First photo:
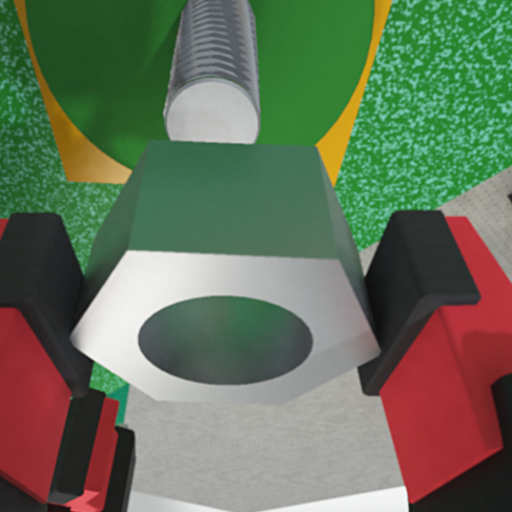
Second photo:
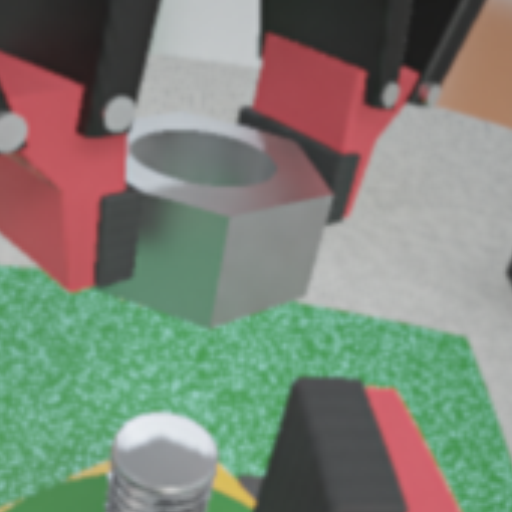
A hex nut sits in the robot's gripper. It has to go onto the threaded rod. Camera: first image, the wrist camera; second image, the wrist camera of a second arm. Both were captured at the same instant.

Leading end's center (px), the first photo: (226, 242)
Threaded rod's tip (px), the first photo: (212, 127)
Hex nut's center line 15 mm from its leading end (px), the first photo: (225, 315)
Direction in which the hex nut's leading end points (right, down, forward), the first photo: [0.03, -0.80, 0.60]
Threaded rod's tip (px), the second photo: (166, 449)
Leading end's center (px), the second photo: (189, 257)
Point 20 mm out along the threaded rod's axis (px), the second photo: (178, 379)
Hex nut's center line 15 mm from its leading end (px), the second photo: (199, 183)
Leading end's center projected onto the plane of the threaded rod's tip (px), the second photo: (163, 426)
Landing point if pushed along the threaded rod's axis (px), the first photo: (228, 103)

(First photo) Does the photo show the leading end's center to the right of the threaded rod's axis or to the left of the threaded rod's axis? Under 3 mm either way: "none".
Right

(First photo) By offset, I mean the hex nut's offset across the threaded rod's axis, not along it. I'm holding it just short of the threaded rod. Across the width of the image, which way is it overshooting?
To the right.

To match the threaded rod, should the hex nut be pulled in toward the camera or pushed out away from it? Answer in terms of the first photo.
Pushed out

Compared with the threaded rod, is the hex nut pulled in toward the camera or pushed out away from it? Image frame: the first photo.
Pulled in

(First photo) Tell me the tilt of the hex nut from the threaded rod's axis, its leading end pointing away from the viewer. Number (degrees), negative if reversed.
0.0

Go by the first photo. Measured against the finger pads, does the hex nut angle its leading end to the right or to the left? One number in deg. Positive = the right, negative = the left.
1.7

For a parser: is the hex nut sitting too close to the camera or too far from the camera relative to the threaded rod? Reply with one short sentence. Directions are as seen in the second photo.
It is too far from the camera.

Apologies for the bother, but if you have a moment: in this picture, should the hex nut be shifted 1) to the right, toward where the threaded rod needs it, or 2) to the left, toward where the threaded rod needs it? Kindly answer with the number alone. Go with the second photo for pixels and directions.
1

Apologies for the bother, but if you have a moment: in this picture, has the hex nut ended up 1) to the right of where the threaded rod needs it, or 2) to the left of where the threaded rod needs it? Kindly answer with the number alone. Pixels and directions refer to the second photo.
2
